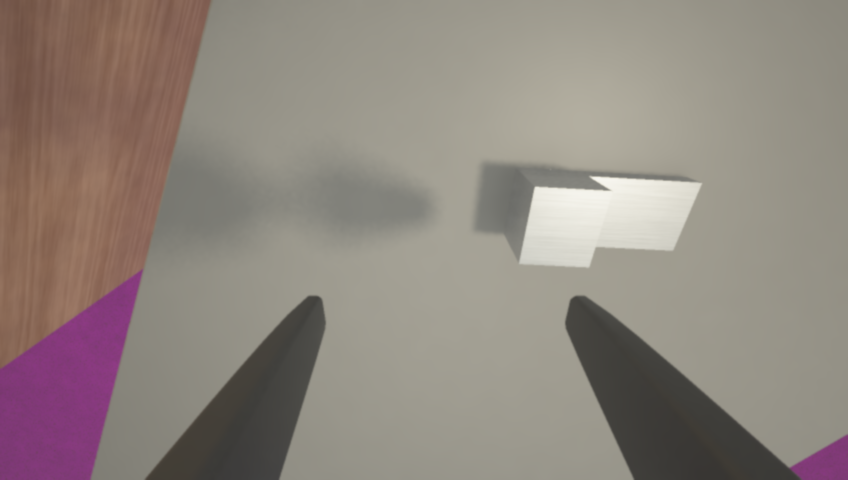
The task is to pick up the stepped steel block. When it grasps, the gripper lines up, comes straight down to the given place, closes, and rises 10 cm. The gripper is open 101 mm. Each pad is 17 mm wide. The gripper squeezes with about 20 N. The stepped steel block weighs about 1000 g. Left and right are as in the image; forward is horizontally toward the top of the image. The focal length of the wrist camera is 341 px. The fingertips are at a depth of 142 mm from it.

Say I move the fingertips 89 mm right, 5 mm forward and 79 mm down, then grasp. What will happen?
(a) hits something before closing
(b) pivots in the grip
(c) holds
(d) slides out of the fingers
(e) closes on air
c

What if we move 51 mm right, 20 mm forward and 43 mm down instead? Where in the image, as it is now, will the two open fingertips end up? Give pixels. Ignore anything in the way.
(443, 224) and (643, 225)

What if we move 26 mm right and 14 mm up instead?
(382, 333) and (648, 333)
